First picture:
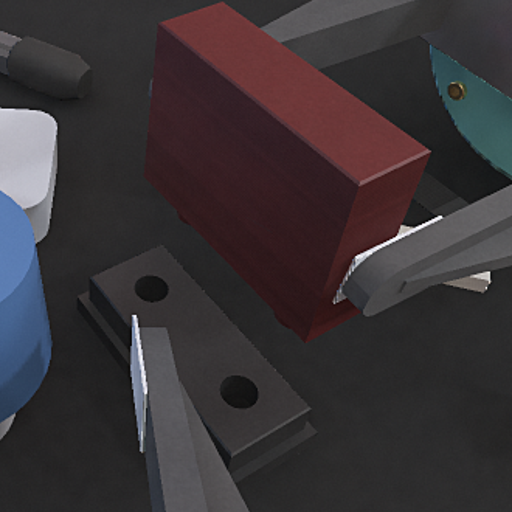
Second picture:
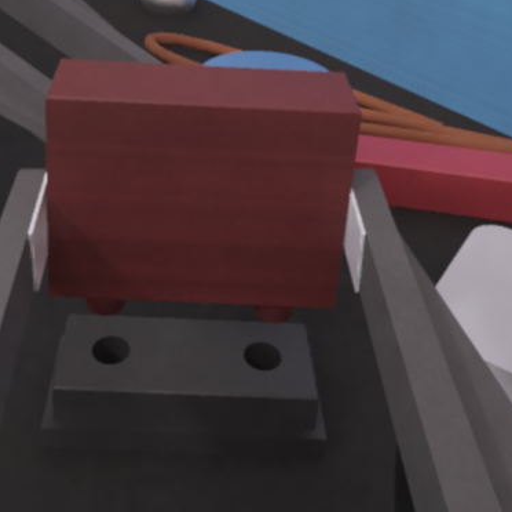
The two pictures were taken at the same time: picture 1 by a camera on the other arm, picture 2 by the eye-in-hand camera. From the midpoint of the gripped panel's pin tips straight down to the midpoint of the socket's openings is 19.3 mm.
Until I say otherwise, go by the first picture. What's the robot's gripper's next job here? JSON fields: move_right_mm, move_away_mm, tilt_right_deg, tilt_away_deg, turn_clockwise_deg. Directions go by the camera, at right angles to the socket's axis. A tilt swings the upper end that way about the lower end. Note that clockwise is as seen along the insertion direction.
{"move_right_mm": -6.5, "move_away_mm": -6.5, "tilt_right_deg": 0, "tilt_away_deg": 0, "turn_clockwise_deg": 0}
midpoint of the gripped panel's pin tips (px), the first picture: (240, 262)
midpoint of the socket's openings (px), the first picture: (192, 337)
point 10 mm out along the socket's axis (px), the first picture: (198, 308)
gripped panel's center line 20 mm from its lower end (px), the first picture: (256, 192)
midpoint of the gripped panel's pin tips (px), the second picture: (189, 307)
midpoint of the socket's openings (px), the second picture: (186, 353)
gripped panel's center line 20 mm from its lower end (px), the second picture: (195, 216)
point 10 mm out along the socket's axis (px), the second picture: (189, 313)
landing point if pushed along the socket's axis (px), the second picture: (184, 388)
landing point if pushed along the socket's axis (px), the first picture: (227, 320)
